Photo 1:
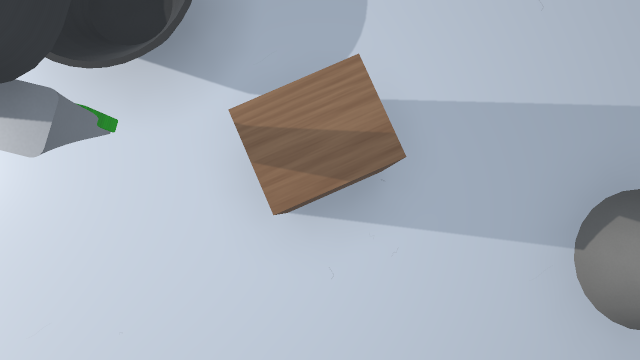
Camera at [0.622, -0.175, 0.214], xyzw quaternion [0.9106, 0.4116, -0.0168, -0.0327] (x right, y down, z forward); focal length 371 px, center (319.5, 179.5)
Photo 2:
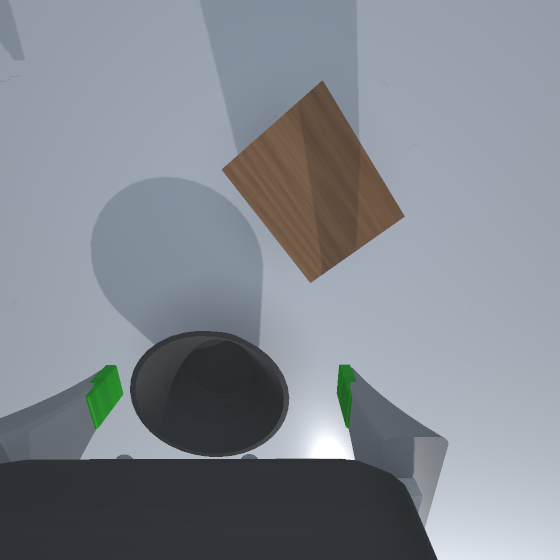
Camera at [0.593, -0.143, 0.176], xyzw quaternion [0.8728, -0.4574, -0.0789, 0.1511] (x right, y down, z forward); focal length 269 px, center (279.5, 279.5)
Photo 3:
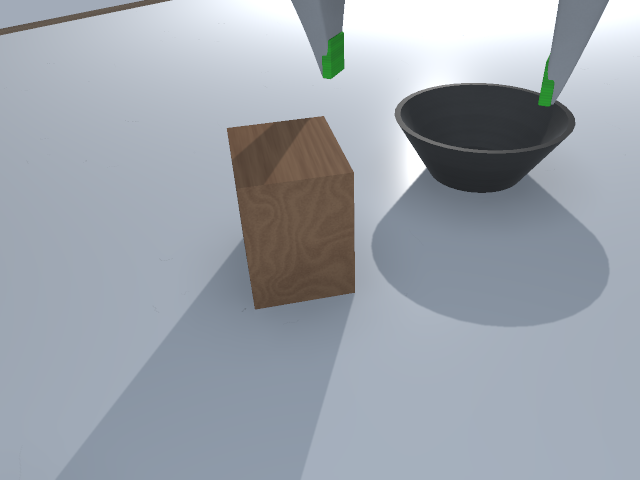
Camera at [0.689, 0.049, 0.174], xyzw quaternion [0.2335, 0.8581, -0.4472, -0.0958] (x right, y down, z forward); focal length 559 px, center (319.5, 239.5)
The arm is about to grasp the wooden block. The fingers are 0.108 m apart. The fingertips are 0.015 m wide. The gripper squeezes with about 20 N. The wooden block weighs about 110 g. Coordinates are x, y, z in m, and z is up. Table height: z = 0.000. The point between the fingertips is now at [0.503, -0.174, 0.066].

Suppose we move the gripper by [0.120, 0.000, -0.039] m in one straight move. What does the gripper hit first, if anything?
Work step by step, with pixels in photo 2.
Path of the gripper's tip: [229, 379] to [363, 169]
Height above the table: 0.066 m to 0.028 m
After 0.108 m, a finger hits the wooden block at [222, 169].
Answer: The wooden block

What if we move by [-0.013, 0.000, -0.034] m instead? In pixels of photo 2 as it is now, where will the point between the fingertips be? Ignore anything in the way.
[227, 356]

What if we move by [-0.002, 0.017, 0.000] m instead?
[196, 365]

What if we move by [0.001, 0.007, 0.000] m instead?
[217, 371]

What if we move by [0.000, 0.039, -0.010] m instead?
[166, 330]
